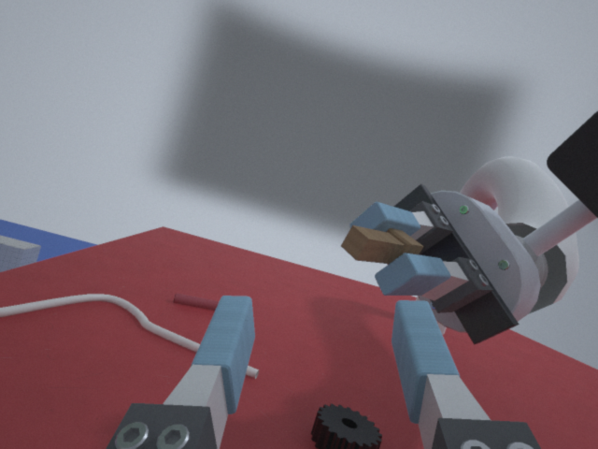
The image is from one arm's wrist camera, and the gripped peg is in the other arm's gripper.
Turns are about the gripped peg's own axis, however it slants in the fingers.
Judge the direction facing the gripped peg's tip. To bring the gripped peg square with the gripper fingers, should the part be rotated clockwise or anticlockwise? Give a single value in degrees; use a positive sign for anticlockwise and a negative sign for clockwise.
-22

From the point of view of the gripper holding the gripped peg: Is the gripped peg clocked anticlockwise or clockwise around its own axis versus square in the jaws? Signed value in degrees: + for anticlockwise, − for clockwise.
-22
